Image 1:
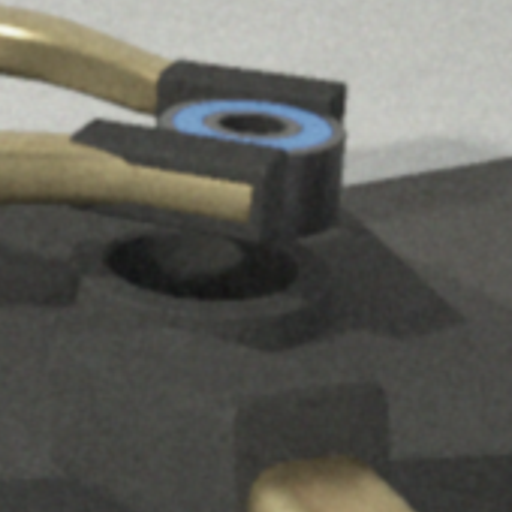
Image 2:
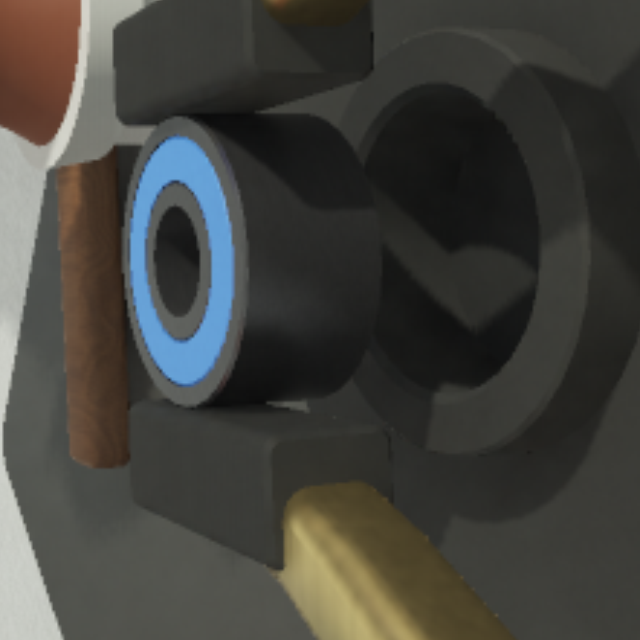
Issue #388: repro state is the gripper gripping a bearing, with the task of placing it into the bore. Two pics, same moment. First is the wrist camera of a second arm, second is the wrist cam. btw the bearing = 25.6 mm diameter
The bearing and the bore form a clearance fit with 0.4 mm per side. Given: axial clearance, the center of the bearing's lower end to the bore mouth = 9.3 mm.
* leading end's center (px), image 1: (245, 206)
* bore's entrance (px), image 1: (199, 261)
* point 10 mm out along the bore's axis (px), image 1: (204, 196)
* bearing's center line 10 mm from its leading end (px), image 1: (251, 138)
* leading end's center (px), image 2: (299, 256)
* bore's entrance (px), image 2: (427, 243)
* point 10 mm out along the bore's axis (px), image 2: (327, 247)
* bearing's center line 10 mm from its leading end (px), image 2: (198, 260)
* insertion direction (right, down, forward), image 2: [0.95, -0.03, 0.31]
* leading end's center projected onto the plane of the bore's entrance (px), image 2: (388, 253)
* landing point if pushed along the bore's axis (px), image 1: (240, 267)
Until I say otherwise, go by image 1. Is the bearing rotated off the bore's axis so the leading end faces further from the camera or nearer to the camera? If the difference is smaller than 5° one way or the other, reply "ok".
ok
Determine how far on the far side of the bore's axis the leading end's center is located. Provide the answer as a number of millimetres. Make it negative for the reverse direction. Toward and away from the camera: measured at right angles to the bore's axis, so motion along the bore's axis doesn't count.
-0.9
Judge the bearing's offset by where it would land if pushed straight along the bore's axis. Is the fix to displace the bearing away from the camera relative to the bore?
Yes
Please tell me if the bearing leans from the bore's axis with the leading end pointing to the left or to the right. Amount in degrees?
0°
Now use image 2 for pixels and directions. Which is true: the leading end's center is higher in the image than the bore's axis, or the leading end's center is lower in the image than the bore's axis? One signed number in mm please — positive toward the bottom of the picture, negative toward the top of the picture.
0.7
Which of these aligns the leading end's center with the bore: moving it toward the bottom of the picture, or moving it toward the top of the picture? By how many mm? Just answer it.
up, 0.7 mm
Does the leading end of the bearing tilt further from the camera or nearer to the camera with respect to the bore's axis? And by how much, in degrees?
0°
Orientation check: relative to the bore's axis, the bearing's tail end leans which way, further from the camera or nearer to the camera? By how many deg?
0°
